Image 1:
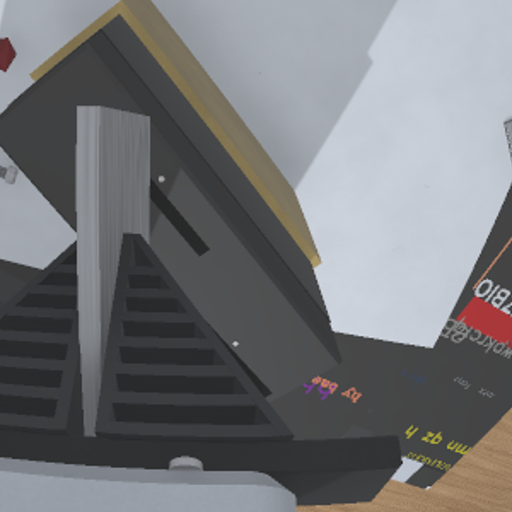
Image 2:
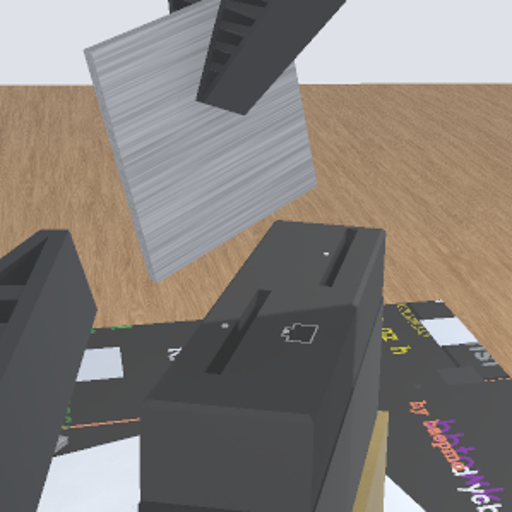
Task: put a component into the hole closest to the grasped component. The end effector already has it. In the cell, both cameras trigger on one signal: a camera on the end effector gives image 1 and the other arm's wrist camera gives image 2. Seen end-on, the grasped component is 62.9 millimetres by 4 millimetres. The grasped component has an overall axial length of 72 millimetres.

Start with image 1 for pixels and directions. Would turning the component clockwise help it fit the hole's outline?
No.
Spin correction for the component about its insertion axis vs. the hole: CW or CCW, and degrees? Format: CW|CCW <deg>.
CCW 37
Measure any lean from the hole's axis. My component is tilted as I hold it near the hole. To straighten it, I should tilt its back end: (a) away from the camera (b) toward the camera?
a
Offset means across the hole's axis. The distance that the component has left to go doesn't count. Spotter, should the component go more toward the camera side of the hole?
No
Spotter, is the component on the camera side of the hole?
Yes
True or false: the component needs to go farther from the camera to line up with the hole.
True
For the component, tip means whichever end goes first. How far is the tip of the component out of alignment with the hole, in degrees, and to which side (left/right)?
6 degrees, right
